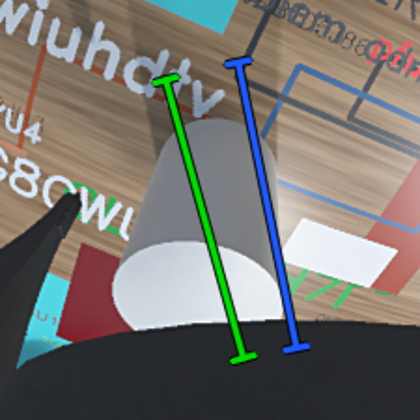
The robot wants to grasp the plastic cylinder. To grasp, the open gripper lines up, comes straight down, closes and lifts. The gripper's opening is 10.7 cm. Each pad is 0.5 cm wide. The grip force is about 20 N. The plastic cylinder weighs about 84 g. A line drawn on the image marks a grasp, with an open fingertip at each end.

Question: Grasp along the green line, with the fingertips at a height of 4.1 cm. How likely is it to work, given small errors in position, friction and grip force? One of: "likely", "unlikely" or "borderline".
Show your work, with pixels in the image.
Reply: Open fingertips: (165, 80) and (243, 358)
Way in: clear.
The fingers overlap it by 2.4 cm from their tips.
Width at the pads: 4.2 cm
Once gripped, the pads press on it head-on.
Weight: about 84 g
Center of mass: (208, 227), 0.1 cm horizontally from the middle of where it's gripped
The pads can hold that.
Answer: likely
